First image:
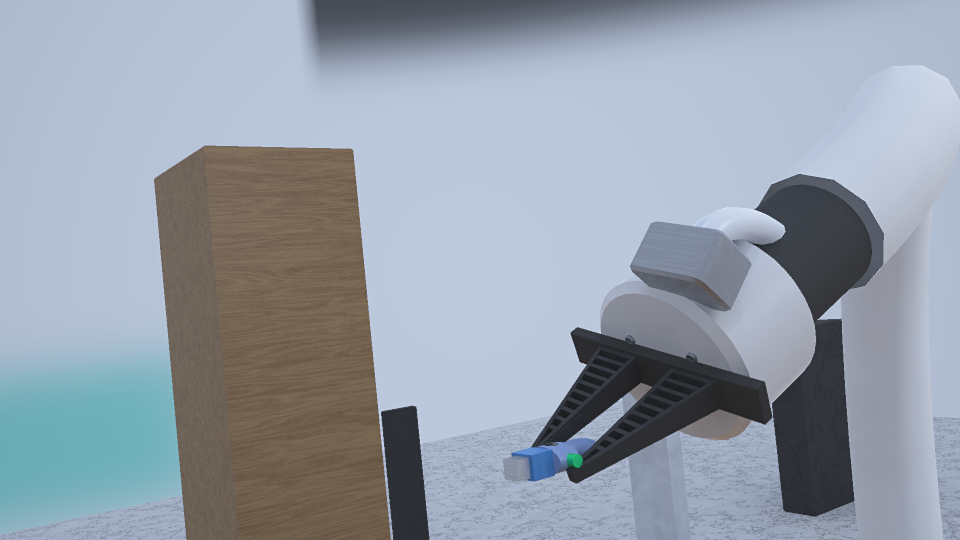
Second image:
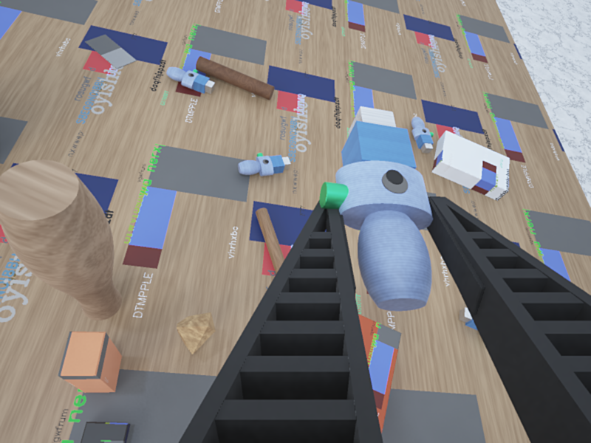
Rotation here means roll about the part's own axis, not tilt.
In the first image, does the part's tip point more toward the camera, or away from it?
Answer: toward

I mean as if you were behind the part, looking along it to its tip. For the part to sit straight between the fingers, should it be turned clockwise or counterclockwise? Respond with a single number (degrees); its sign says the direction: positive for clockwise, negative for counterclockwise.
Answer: -14

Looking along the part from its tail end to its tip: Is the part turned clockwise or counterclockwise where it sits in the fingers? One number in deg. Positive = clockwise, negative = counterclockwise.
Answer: 14

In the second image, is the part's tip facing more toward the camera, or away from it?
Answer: away

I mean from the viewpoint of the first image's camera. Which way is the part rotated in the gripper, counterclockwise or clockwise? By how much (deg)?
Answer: counterclockwise, 14°

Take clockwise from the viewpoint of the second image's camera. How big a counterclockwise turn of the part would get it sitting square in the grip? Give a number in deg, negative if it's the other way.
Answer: 14
